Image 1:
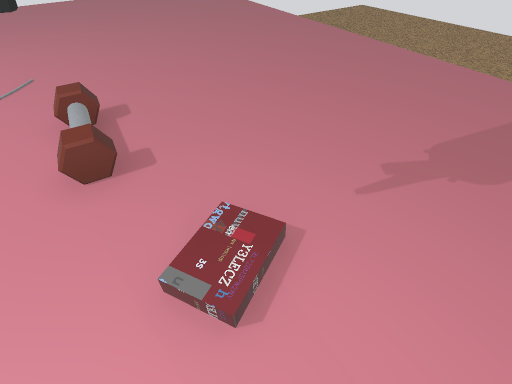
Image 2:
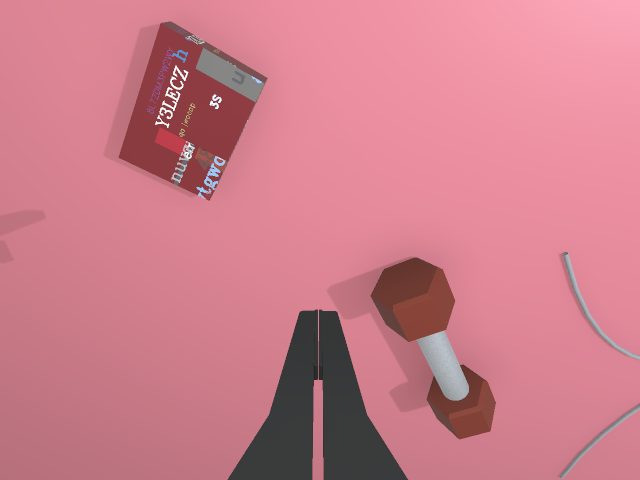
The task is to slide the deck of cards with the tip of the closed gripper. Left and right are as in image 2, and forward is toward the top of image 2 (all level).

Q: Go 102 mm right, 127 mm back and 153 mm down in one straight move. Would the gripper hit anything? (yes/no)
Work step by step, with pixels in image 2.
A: Path of the gripper's tip: (318, 316) to (448, 302)
Height above the table: 176 mm to 23 mm
After 184 mm, a finger hits the dumbbell at (435, 305).
Answer: yes
